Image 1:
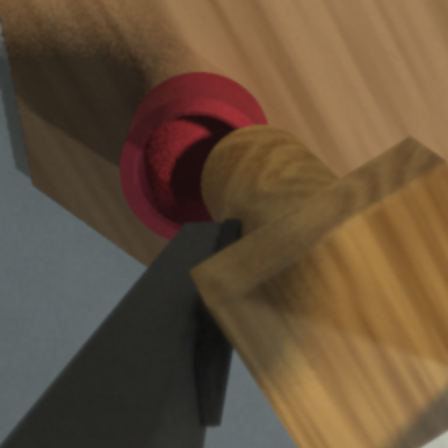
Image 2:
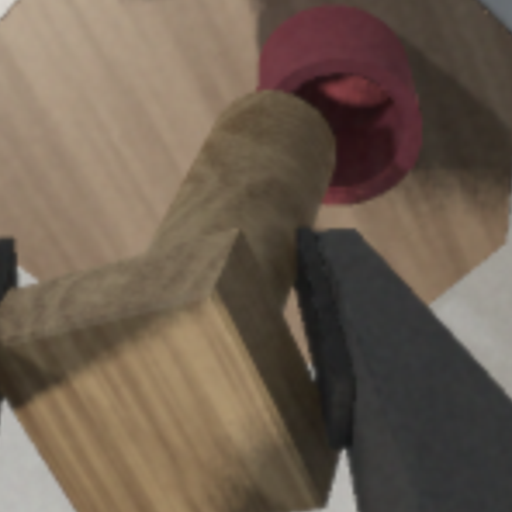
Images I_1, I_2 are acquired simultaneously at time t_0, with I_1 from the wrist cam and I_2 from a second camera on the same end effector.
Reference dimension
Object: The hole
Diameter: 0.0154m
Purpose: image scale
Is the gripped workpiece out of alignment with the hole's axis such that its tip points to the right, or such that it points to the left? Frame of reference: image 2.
Right
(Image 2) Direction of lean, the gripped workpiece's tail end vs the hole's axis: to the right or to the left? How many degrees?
11.9° left
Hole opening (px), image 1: x=196, y=173
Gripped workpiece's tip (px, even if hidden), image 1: x=255, y=177
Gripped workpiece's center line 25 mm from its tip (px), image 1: x=305, y=239
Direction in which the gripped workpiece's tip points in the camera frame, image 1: [-0.26, -0.34, 0.90]
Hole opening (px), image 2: x=339, y=134
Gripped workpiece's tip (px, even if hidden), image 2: x=276, y=140
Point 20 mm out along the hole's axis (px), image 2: x=348, y=224
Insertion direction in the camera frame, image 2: [0.12, -0.58, 0.80]
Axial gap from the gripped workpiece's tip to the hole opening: 2.4 mm
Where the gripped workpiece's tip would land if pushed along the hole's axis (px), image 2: x=276, y=130
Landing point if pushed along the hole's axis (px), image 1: x=254, y=172
